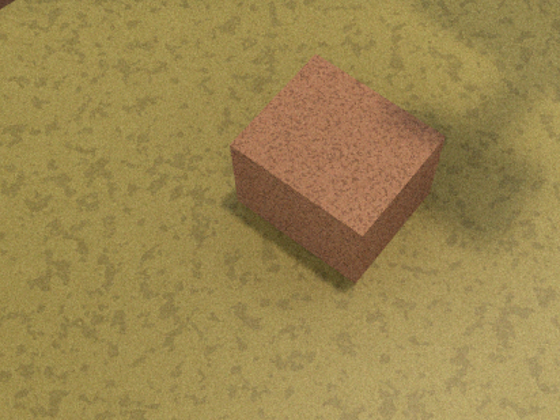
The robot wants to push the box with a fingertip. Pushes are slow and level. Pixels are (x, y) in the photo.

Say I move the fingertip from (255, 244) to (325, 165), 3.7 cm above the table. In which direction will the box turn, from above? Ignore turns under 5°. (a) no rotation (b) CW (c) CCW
a
